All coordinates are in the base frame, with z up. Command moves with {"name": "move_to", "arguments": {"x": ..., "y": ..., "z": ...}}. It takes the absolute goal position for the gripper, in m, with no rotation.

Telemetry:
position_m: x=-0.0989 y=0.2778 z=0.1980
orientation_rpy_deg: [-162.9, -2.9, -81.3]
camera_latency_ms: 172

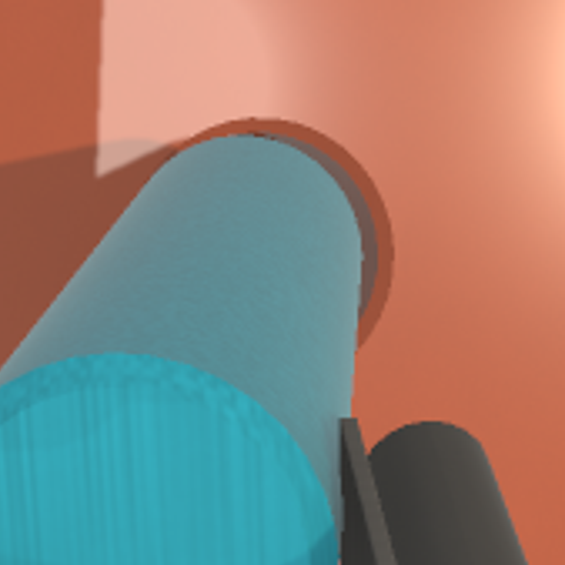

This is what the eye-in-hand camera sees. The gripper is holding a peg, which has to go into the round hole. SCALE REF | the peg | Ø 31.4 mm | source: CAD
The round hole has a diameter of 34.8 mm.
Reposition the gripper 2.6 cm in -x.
{"name": "move_to", "arguments": {"x": -0.1249, "y": 0.2778, "z": 0.1980}}
